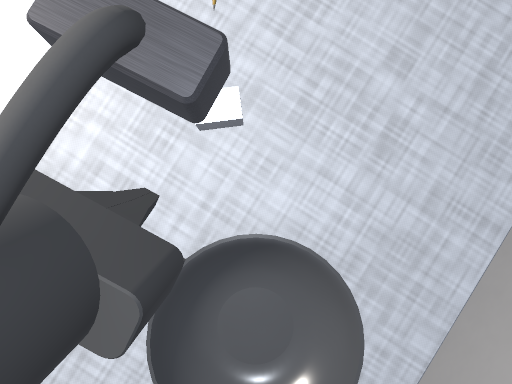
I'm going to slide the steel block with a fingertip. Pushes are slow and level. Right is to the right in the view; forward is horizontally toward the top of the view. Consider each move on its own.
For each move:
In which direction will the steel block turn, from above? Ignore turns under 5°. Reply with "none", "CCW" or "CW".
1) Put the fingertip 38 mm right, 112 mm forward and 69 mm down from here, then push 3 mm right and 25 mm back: none
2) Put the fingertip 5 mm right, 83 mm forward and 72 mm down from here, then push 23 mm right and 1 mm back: none
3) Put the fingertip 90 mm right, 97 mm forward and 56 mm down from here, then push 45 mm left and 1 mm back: CCW
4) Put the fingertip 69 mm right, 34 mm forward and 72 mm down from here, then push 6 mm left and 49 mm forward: CCW
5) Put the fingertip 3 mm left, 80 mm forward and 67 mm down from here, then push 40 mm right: none
